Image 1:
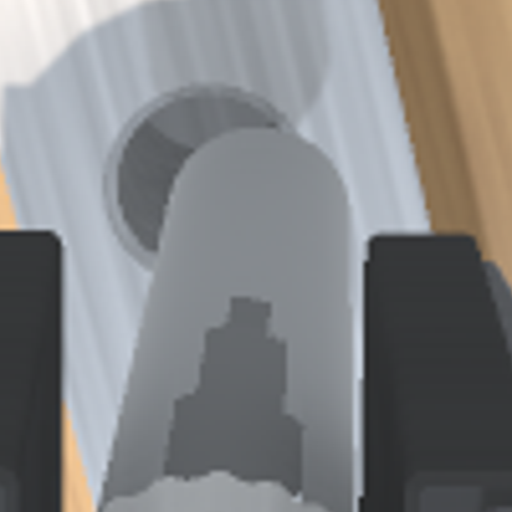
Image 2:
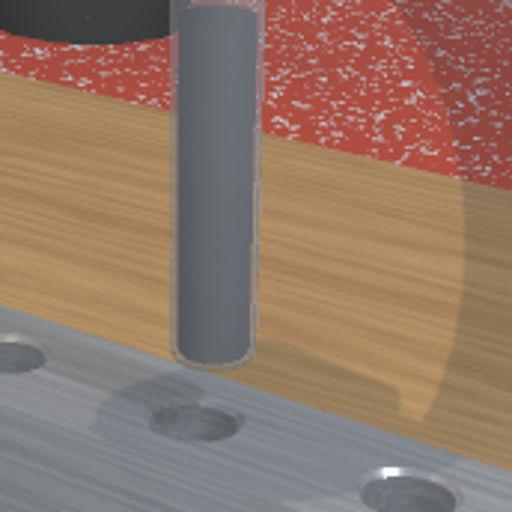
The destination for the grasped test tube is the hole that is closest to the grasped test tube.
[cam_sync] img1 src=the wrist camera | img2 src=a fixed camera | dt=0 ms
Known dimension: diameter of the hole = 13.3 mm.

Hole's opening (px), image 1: (208, 187)
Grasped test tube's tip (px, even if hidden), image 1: (259, 213)
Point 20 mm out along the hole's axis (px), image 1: (207, 260)
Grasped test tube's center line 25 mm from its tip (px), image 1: (249, 304)
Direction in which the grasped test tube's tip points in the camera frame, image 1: [0.06, -0.25, 0.97]
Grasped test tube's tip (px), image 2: (212, 355)
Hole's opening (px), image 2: (193, 418)
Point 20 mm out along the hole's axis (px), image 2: (200, 292)
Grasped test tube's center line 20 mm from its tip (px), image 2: (214, 226)
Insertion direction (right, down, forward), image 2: [-0.04, 0.88, 0.48]
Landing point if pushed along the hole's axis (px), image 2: (209, 411)
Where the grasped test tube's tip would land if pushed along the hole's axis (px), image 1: (257, 182)

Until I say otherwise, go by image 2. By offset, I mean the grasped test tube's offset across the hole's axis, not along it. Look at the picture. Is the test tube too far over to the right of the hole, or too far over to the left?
right

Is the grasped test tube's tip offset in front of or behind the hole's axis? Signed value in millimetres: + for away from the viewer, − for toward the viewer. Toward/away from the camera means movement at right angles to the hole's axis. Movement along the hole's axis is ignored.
2.7

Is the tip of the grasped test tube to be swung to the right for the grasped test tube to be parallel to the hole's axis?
No

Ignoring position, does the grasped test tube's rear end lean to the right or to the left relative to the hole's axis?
Left

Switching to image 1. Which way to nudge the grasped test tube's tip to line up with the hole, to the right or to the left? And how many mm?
3.5 mm left

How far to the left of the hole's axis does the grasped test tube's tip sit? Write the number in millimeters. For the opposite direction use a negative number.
-3.5
